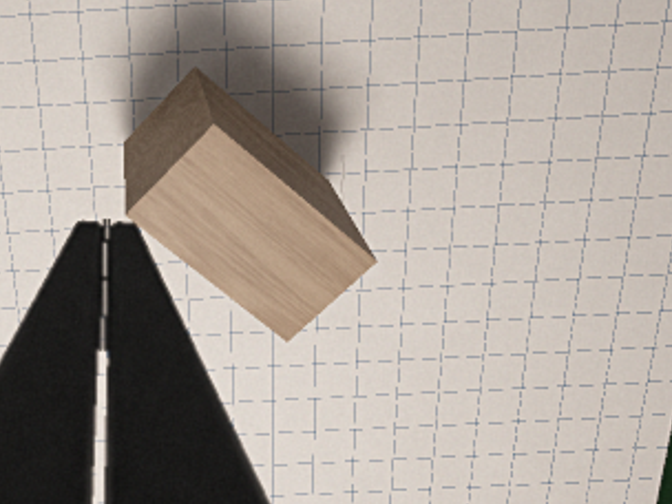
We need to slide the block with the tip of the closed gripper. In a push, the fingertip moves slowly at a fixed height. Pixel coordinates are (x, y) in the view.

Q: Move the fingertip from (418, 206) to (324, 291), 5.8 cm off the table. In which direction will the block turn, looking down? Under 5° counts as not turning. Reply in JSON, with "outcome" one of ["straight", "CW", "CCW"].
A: {"outcome": "CW"}
